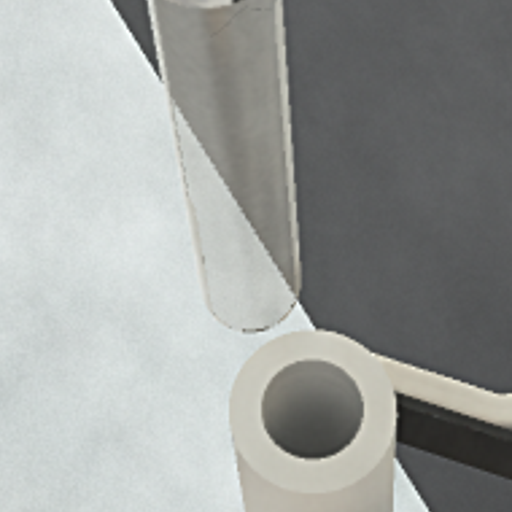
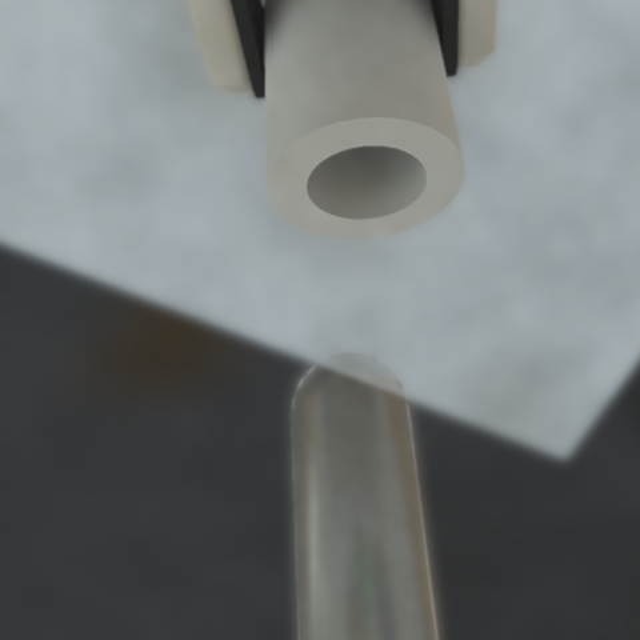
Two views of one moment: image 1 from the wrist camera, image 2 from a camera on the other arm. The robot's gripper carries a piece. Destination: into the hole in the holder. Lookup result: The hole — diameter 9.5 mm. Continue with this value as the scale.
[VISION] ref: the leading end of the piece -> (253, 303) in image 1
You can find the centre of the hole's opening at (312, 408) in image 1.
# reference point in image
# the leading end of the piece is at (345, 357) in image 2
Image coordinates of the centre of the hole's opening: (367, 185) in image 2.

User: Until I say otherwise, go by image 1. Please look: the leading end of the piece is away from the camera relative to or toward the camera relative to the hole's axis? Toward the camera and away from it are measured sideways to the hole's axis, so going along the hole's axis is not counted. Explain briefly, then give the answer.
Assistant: Image 1: tip at (253, 303), hole at (312, 408)
Image 2: tip at (345, 357), hole at (367, 185)
Let g be the gap along the axis, d the offset away from image 1's camera, and s the offset to the right in image 1
s ≈ -4.4 mm
In image 1 it looks 9.0 mm out along the axis: 0.39 g + 0.92 d + 0.04 s = 9.0
In image 2 it looks 12.9 mm out along the axis: 0.8 g + 0.21 d - 0.56 s = 12.9
Solving: g = 11.7 mm, d = 5.0 mm
Answer: away

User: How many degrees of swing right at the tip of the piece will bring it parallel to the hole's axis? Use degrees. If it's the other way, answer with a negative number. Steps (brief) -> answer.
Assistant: Tip at (253, 303)
30 mm back along its center line: (229, 111)
If it were straight, that would be at (229, 111)
The difference has a component of 0.0 px right
At about 13.74 px/mm, that's 0.0 / 13.74 = 0.0 mm
Its back end leans asin(0.0 / 30) = 0° that way
Answer: 0

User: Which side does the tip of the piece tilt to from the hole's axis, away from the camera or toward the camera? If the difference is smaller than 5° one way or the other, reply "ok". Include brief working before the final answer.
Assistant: If it were straight, the piece would be seen about 27° from end-on
It's seen about 27° from end-on
Its back end leans 27 - 27 = 0°
Answer: ok
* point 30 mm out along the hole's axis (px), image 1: (301, 247)
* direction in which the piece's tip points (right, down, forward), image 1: [0.06, 0.67, 0.74]
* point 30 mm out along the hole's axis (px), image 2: (416, 614)
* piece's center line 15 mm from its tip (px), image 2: (363, 571)
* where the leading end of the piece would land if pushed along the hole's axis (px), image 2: (335, 230)
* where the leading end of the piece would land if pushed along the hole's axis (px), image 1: (260, 361)

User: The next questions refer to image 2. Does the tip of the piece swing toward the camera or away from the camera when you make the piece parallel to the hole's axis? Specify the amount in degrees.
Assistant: 0°
